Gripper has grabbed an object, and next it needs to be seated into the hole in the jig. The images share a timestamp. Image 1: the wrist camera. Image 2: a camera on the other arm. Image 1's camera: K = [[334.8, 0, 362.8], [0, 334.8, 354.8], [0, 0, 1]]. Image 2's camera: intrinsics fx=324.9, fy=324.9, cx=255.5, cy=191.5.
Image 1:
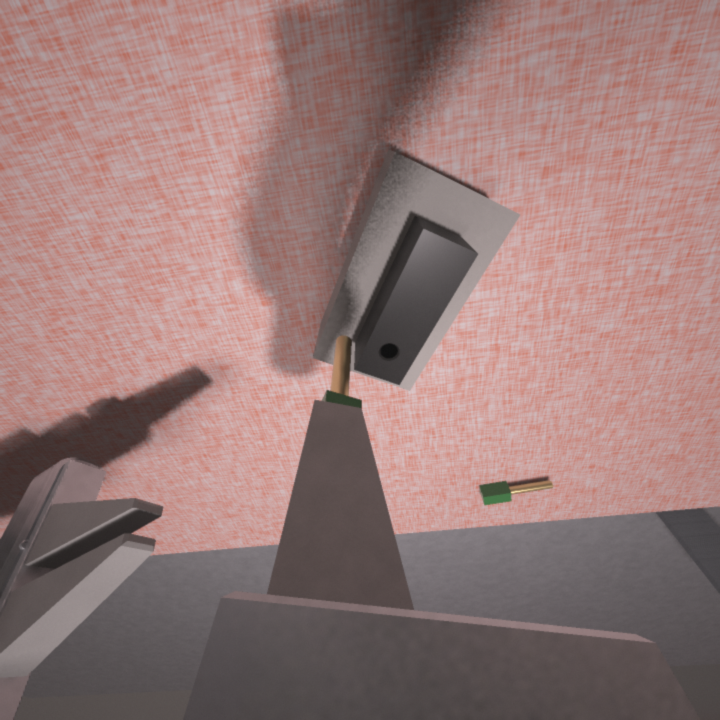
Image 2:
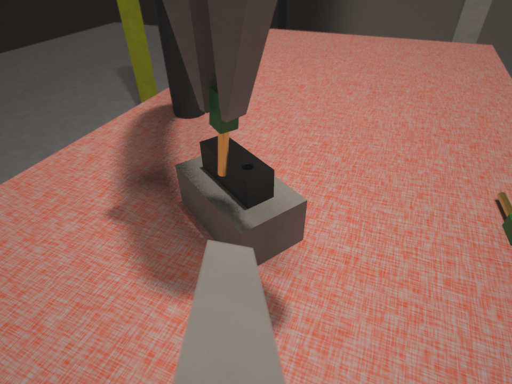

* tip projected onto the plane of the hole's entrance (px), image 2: [222, 177]
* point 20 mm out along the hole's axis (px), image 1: [392, 376]
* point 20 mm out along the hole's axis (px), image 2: [246, 143]
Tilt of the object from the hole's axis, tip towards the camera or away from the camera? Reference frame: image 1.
towards
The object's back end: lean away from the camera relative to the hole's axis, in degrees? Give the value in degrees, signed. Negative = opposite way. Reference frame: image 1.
+7
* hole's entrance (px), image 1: [389, 352]
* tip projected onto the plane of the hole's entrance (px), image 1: [344, 337]
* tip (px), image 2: [222, 174]
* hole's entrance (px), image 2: [247, 166]
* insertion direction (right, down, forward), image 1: [0.00, -0.54, 0.84]
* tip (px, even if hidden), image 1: [344, 340]
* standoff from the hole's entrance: 2.4 mm
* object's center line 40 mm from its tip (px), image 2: [223, 126]
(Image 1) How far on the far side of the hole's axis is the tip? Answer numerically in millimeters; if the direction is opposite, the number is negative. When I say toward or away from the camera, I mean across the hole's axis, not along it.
-8.3
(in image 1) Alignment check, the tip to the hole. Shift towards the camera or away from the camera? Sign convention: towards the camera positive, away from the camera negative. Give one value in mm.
-8.3
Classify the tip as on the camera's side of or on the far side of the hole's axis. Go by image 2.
camera's side
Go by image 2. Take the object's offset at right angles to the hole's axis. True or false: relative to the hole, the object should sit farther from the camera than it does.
True
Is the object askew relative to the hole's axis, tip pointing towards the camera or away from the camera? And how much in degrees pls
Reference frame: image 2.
away, 5°
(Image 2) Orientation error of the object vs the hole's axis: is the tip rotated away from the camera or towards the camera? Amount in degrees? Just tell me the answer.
away, 5°
